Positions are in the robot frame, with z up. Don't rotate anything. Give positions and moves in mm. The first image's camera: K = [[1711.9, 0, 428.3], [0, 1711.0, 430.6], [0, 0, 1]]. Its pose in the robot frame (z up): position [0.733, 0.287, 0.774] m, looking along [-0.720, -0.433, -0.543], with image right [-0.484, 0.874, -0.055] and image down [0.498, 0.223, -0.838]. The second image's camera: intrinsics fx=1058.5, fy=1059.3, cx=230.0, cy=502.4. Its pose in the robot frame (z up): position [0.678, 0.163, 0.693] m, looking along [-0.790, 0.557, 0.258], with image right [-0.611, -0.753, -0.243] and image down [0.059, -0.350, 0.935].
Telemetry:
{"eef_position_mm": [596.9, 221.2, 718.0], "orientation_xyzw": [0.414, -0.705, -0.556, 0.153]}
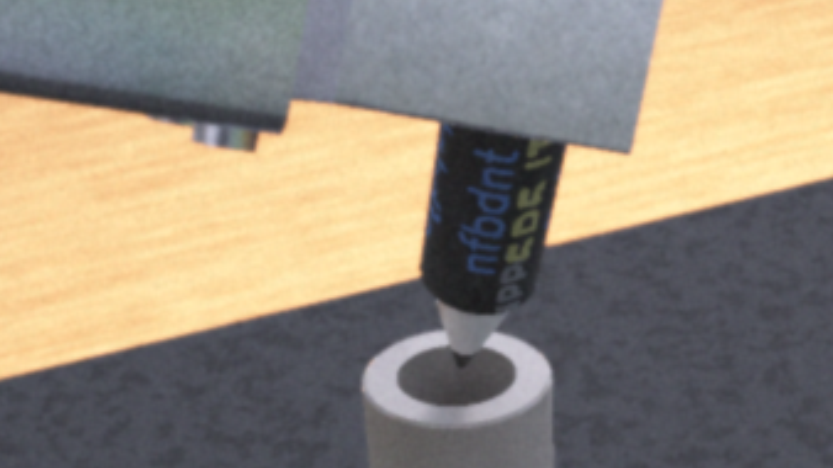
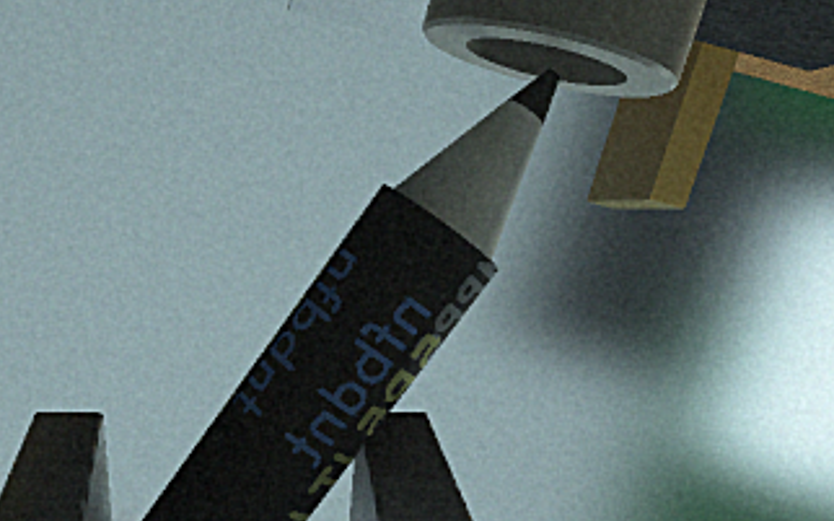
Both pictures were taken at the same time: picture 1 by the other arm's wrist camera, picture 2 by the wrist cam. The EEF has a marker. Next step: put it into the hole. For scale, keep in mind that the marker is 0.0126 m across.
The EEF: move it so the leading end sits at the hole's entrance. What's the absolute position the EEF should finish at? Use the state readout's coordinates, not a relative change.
[598.6, 221.5, 717.6]
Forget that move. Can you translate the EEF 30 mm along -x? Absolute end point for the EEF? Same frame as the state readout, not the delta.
[566.9, 221.2, 718.0]
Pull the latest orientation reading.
[0.414, -0.705, -0.556, 0.153]
